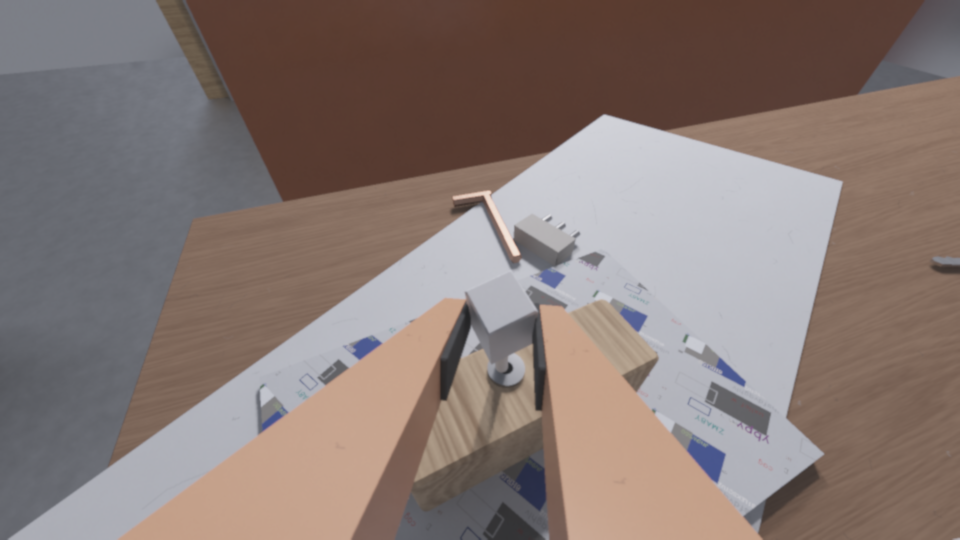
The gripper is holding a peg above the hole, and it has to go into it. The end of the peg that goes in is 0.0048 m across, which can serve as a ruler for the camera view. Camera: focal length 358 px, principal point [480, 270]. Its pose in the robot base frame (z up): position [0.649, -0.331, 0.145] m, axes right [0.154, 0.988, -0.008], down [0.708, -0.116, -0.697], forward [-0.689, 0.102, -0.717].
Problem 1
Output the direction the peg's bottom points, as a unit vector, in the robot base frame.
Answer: [-0.22, 0.08, -0.97]
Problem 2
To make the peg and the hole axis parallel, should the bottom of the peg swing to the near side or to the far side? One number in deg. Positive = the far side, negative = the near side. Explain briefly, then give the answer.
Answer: Bottom at [501, 365]
50 mm back along its center line: [500, 309]
If it were straight, that would be at [507, 273]
The difference has a component of 32.9 px to the near side
At about 2.87 px/mm, that's 32.9 / 2.87 = 11.5 mm
Its rear end leans asin(11.5 / 50) = 13° that way, so its bottom points to the far side
Answer: -13
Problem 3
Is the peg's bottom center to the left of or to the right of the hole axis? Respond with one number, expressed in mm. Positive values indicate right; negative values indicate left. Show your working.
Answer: Bottom at [501, 365], hole at [506, 367]
Gap along the axis ≈ 0.7 mm
Pushed straight in, it lands at [501, 366]
Its miss has a component of 4.7 px left
Scale that way ≈ 2.68 px/mm
Offset = 4.7 / 2.68 = 1.8 mm
Answer: -1.8
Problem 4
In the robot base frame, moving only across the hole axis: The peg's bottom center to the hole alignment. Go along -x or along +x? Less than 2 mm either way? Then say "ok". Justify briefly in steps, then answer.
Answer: Move right ≈ 1.8 mm, along [0.27, 0.96, 0.00]
Move to the far side ≈ -0.1 mm, along [-0.96, 0.27, 0.00]
x: 1.8 × 0.27 + -0.1 × -0.96 = 0.6 mm
Answer: ok
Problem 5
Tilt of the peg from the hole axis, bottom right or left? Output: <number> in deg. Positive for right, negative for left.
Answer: +1
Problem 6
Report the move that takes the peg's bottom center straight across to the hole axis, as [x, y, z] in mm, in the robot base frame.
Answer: [0.6, 1.7, 0.0]
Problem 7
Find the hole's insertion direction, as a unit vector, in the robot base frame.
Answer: [0.00, 0.00, -1.00]
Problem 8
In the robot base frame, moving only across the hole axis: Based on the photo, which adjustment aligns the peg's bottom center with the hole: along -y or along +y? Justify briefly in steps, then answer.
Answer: Move right ≈ 1.8 mm, along [0.27, 0.96, 0.00]
Move to the far side ≈ -0.1 mm, along [-0.96, 0.27, 0.00]
y: 1.8 × 0.96 + -0.1 × 0.27 = 1.7 mm
Answer: +y
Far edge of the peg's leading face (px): [502, 359]
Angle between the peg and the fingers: 47°
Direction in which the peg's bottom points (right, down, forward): [0.06, 0.52, 0.85]
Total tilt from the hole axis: 13°
